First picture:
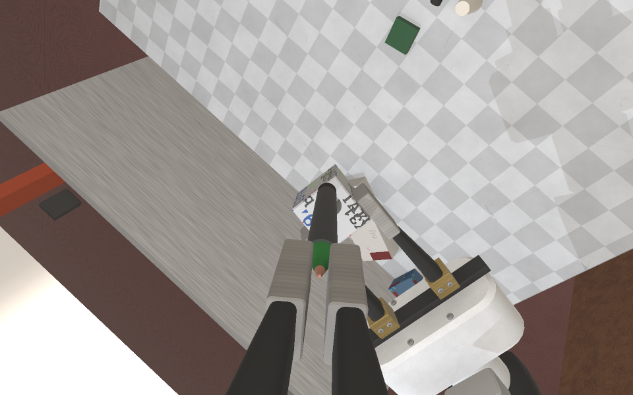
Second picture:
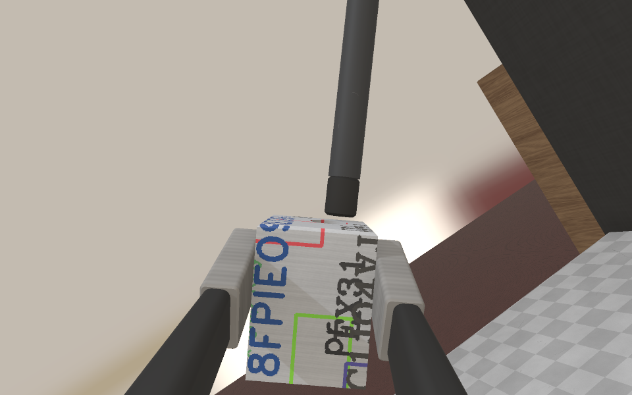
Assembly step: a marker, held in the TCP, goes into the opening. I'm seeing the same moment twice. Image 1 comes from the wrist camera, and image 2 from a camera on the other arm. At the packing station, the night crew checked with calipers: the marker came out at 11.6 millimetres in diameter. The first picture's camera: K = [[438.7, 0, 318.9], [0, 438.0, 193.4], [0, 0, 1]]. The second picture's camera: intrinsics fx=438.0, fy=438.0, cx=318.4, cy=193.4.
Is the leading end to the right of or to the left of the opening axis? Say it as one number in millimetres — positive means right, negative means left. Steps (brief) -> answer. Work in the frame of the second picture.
Leading end at (340, 216), opening at (329, 222)
Gap along the axis ≈ 1.7 mm
Pushed straight in, it lands at (339, 220)
Its miss has a component of 10.3 px right
Scale that way ≈ 2.84 px/mm
Offset = 10.3 / 2.84 = 3.6 mm
So: 3.6
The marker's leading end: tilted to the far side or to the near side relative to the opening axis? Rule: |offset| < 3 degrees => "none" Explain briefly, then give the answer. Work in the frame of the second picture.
If it were straight, the marker would be seen about 86° from end-on
It's seen about 88° from end-on
Its tail end leans 88 - 86 = 2° to the far side, so its leading end points to the near side
So: none
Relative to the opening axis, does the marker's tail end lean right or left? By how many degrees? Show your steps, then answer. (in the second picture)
Leading end at (340, 216)
50 mm back along its center line: (354, 79)
If it were straight, that would be at (351, 77)
The difference has a component of 3.9 px right
At about 2.77 px/mm, that's 3.9 / 2.77 = 1.4 mm
Its tail end leans asin(1.4 / 50) = 2° that way, so its leading end points left
So: 2 degrees right
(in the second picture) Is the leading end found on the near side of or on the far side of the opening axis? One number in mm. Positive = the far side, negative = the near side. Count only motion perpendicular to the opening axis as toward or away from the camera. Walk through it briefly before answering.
The second picture: leading end at (340, 216), opening at (329, 222)
The first picture: leading end at (327, 191), opening at (331, 205)
Let g be the gap along the axis, d the offset away from the second picture's camera, and s the offset to the right in the second picture
s ≈ 3.6 mm
In the second picture it looks 2.5 mm out along the axis: 1.0 g + 0.09 d = 2.5
In the first picture it looks -8.8 mm out along the axis: 0.26 g - 0.76 d - 0.59 s = -8.8
Solving: g = 1.7 mm, d = 9.4 mm
So: 9.4
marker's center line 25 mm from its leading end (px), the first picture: (326, 199)
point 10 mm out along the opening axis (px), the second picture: (331, 192)
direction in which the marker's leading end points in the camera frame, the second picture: [-0.11, 0.99, -0.01]
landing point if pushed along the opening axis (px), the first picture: (327, 191)
